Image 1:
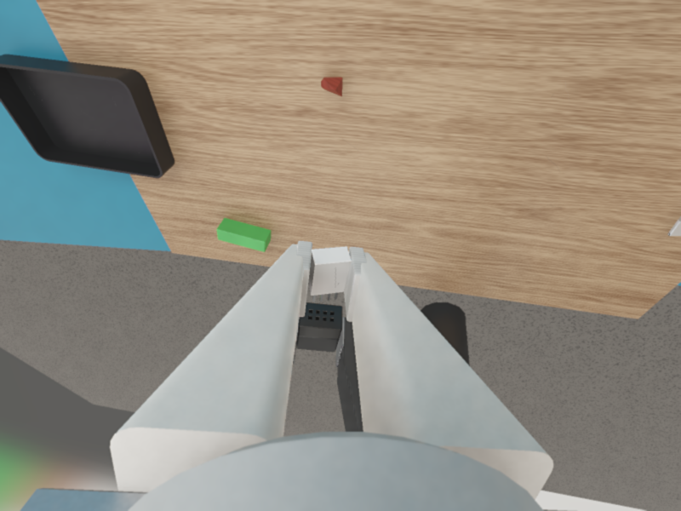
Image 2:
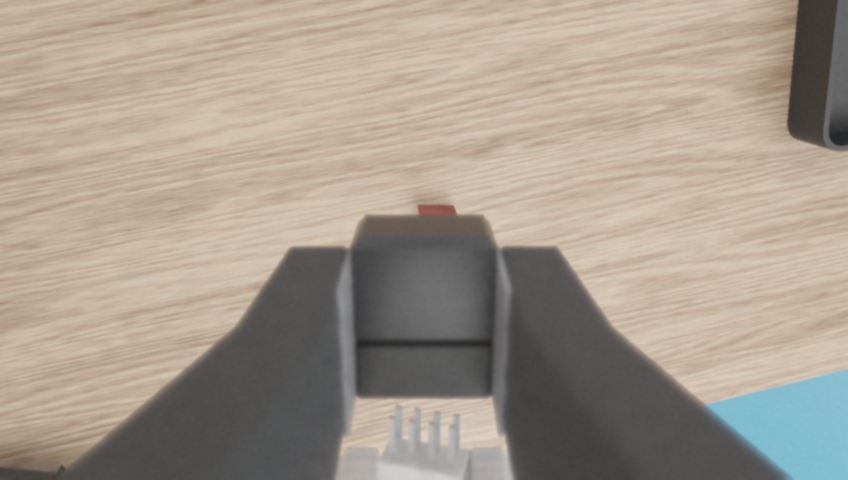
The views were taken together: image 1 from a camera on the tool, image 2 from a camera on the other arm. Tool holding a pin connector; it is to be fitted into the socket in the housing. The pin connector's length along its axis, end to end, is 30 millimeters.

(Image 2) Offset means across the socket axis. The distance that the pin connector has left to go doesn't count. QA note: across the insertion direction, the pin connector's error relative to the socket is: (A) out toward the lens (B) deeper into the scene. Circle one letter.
B
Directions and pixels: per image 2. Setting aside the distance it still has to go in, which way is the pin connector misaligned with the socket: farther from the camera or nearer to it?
Farther
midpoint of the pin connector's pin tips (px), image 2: (424, 416)
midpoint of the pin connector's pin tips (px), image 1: (323, 296)
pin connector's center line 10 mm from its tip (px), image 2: (424, 465)
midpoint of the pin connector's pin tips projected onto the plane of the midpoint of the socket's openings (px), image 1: (321, 307)
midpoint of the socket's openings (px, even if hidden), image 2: (423, 376)
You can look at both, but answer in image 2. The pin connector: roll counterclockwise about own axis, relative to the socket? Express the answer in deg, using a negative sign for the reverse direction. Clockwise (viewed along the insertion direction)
15
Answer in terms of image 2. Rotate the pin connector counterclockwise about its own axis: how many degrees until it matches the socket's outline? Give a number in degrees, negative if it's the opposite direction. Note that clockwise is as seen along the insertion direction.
-15
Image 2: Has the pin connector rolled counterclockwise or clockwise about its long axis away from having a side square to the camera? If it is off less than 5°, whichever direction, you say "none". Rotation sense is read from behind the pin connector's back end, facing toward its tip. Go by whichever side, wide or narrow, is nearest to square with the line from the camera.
counterclockwise
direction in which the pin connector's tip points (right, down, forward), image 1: [-0.14, 0.65, 0.74]
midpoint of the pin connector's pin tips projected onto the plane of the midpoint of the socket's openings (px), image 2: (424, 363)
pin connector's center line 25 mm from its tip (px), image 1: (330, 262)
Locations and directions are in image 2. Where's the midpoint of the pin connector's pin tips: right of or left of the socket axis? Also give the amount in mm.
right, 0.1 mm
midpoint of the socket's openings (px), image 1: (321, 315)
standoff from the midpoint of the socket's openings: 10.1 mm
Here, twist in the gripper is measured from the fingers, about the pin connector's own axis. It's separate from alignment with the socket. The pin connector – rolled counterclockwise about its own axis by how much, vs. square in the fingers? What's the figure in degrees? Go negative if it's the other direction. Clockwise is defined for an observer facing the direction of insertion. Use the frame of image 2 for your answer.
15
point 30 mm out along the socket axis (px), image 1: (328, 278)
